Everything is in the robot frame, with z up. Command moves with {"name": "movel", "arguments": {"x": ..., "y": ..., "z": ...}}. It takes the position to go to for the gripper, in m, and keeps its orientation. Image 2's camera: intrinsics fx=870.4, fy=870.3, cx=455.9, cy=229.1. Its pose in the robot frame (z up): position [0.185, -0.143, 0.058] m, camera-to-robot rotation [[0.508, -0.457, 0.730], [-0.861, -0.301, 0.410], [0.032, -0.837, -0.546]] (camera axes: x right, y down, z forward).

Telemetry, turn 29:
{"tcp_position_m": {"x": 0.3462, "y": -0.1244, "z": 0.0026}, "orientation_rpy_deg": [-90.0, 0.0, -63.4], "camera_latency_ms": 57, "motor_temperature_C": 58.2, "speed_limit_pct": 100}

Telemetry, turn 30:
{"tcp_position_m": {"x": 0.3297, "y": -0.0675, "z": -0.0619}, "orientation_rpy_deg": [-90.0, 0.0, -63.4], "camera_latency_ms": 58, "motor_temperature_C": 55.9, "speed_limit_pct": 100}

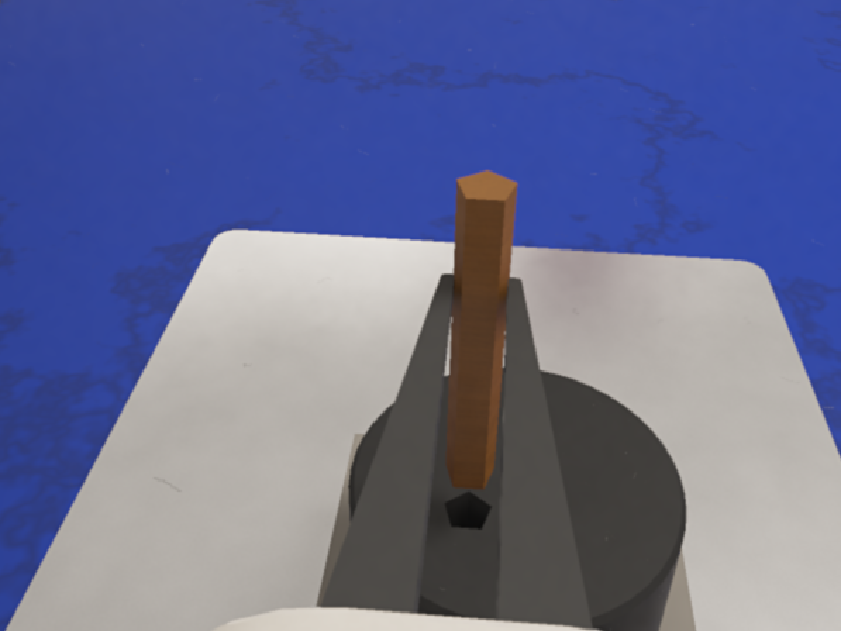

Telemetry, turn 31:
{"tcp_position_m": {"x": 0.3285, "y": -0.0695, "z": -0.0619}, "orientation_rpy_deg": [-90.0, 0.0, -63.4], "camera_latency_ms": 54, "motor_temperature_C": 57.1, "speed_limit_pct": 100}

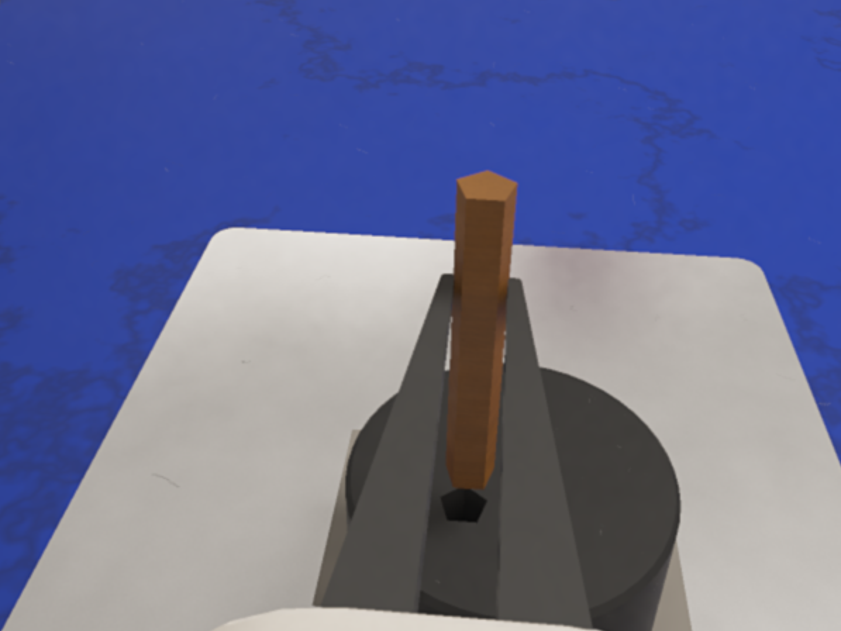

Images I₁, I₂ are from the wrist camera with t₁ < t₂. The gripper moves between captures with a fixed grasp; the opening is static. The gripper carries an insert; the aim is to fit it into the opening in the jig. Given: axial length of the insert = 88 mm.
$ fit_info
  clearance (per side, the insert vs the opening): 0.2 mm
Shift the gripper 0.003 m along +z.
{"name": "movel", "arguments": {"x": 0.3285, "y": -0.0695, "z": -0.0589}}
